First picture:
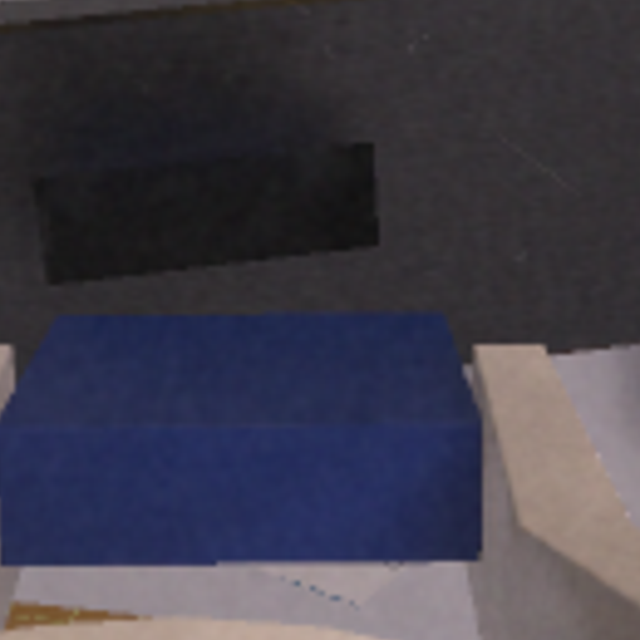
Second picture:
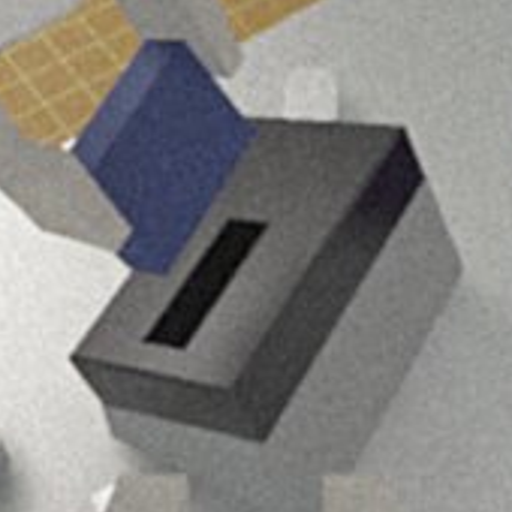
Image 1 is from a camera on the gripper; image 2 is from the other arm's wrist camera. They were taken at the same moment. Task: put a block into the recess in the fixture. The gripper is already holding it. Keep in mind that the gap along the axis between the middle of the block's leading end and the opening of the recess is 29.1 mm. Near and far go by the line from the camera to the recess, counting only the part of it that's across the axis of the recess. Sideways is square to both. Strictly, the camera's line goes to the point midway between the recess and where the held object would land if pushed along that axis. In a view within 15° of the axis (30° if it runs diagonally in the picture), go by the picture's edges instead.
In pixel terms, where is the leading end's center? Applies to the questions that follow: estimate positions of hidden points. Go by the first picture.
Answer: (251, 370)
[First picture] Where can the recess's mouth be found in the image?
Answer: (210, 213)
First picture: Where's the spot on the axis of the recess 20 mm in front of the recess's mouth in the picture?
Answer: (222, 264)
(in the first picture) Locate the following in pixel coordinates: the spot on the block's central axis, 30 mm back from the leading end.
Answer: (240, 480)
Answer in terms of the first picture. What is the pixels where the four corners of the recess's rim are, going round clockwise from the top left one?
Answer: (31, 179), (373, 141), (379, 246), (46, 286)
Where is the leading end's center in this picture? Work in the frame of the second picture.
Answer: (194, 201)
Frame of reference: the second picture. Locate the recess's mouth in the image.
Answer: (207, 281)
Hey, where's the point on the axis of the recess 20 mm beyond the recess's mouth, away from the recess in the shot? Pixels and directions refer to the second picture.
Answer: (175, 228)
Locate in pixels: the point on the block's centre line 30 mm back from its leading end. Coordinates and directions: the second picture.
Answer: (123, 119)
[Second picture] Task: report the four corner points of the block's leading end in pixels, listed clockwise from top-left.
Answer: (219, 131), (257, 133), (167, 277), (129, 270)
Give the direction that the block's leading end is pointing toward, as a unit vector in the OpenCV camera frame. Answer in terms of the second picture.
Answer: [0.49, 0.58, 0.65]
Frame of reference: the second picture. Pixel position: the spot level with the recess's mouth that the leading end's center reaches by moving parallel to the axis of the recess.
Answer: (240, 280)
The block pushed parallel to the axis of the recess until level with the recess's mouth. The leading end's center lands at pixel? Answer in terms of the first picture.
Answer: (229, 280)
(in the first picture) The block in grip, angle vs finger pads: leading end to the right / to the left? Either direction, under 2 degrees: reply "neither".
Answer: neither
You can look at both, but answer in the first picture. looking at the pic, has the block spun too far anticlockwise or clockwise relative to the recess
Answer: clockwise
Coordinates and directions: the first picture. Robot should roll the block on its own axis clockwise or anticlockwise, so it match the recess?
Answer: anticlockwise
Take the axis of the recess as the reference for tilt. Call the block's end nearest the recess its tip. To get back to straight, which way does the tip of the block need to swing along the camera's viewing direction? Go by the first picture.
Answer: Toward the camera
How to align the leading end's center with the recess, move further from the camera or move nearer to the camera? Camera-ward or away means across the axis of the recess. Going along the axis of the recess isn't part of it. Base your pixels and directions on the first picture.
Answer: nearer
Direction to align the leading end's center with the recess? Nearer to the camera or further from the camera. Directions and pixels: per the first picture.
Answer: nearer
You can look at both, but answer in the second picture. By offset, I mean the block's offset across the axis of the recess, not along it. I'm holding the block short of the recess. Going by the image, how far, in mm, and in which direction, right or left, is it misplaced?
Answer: 7.4 mm, right
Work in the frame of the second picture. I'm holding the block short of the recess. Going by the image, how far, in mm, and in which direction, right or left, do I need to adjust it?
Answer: 7.4 mm, left
